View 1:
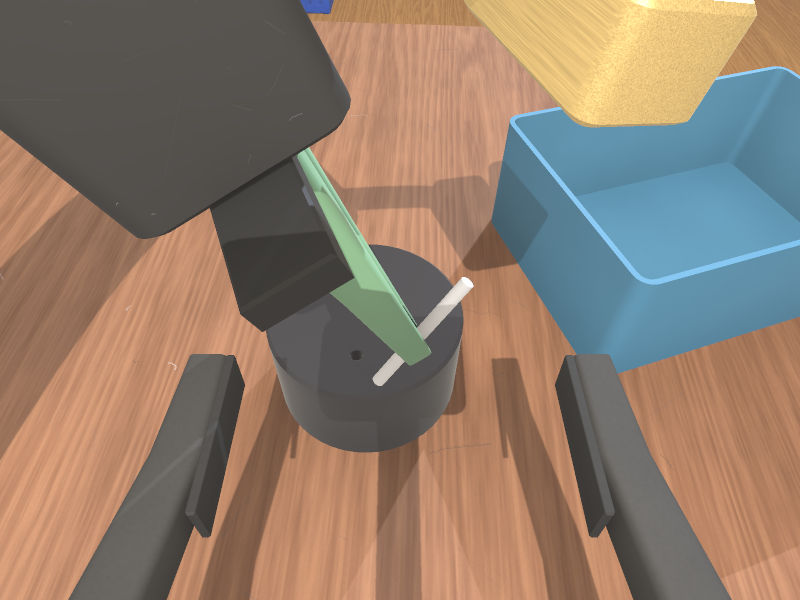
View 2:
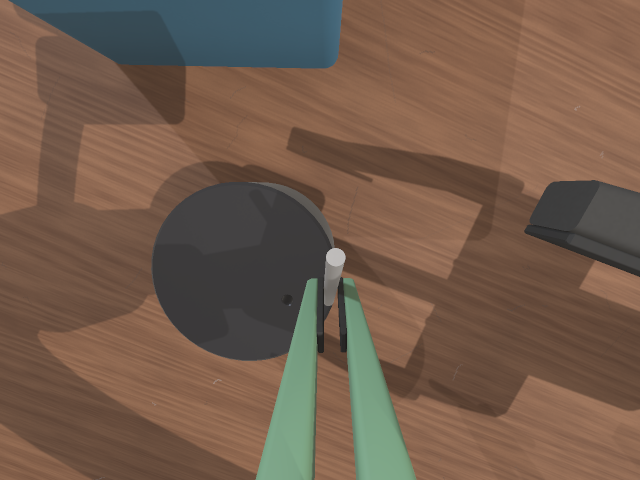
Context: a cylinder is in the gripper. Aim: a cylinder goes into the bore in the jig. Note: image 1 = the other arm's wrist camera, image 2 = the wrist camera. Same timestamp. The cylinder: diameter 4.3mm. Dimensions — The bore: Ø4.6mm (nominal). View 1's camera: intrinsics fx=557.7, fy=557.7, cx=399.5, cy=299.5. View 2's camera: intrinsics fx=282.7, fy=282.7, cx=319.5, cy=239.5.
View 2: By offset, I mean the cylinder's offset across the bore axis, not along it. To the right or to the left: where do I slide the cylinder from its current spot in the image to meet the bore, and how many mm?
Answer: To the left, 16.2 mm

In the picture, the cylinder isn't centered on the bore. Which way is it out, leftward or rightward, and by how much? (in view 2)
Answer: Rightward, 16.2 mm

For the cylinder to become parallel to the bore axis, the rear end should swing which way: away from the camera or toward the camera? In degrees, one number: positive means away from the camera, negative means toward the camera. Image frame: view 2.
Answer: 33.7

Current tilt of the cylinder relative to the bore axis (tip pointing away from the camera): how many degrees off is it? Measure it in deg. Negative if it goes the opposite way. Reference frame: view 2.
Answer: 33.7

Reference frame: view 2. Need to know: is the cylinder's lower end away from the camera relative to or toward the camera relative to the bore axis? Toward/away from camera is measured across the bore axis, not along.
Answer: Toward
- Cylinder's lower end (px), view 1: (378, 380)
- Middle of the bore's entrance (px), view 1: (356, 355)
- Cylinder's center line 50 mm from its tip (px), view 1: (465, 284)
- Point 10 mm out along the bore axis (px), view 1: (354, 339)
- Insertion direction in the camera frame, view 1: [-0.01, 0.64, 0.77]
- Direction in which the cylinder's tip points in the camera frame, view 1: [-0.54, 0.65, 0.53]
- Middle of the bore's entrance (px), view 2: (287, 300)
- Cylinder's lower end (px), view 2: (328, 300)
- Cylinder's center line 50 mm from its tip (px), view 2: (335, 258)
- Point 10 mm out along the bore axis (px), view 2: (283, 310)
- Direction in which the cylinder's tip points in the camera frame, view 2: [-0.01, 0.39, 0.92]
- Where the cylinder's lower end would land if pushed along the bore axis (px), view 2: (328, 294)
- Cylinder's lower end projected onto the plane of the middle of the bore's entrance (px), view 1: (378, 390)

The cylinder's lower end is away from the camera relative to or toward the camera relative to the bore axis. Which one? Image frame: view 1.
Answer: Toward
